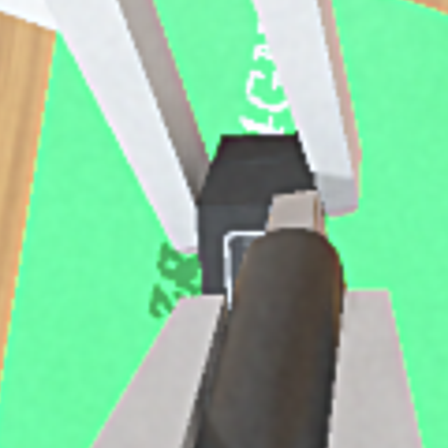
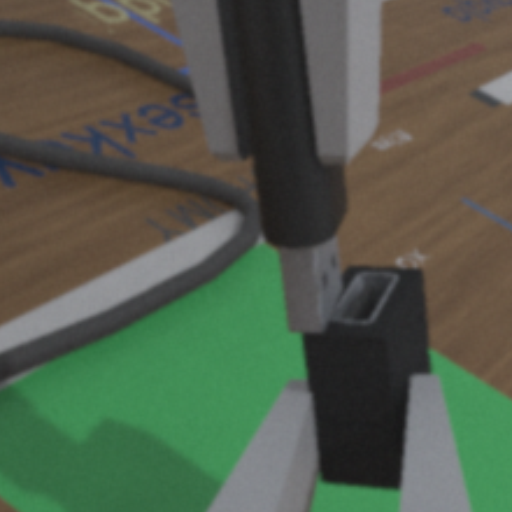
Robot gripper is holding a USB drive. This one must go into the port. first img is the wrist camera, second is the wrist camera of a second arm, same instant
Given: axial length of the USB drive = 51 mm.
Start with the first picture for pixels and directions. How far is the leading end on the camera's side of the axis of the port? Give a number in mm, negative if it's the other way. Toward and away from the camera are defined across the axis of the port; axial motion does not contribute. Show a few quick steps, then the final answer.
The first picture: leading end at (306, 249), port at (257, 295)
The second picture: leading end at (316, 310), port at (364, 297)
Let g be the gap along the axis, d the offset away from the first picture's camera, and s the offset to the right in the first picture
s ≈ 3.8 mm
In the first picture it looks -5.2 mm out along the axis: 0.4 g + 0.91 d - 0.03 s = -5.2
In the second picture it looks -1.0 mm out along the axis: 0.89 g + 0.39 d + 0.26 s = -1.0
Solving: g = 0.3 mm, d = -5.7 mm
=> +5.7
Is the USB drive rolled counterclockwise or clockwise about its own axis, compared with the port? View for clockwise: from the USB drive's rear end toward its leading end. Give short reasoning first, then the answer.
Across its leading end, its midline runs from (283, 252) to (329, 245)
Matched to the port, that would run from (283, 250) to (330, 248)
So it's rolled about 7° counterclockwise
=> Counterclockwise
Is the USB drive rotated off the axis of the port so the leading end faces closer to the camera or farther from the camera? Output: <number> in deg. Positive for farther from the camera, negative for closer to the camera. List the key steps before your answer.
Leading end at (306, 249)
30 mm back along its center line: (282, 396)
If it were straight, that would be at (283, 389)
The difference has a component of 6.5 px farther from the camera
At about 11.52 px/mm, that's 6.5 / 11.52 = 0.6 mm
Its rear end leans asin(0.6 / 30) = 1° that way, so its leading end points closer to the camera
=> -1
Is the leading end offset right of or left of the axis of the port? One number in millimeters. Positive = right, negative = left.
+3.8
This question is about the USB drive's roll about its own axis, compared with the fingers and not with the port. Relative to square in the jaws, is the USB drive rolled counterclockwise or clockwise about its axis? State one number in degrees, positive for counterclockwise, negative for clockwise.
+7
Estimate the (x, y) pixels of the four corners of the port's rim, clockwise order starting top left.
(227, 236), (280, 234), (286, 353), (235, 355)
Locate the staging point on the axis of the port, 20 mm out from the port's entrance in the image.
(236, 388)
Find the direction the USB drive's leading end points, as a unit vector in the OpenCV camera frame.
[-0.05, -0.25, 0.97]
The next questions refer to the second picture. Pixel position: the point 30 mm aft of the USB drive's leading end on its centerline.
(290, 86)
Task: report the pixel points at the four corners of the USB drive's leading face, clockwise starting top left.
(310, 289), (343, 289), (323, 333), (288, 333)
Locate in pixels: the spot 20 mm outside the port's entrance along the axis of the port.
(349, 155)
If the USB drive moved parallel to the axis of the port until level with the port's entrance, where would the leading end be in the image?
(316, 312)
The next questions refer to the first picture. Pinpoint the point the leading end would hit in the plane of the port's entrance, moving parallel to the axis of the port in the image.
(307, 248)
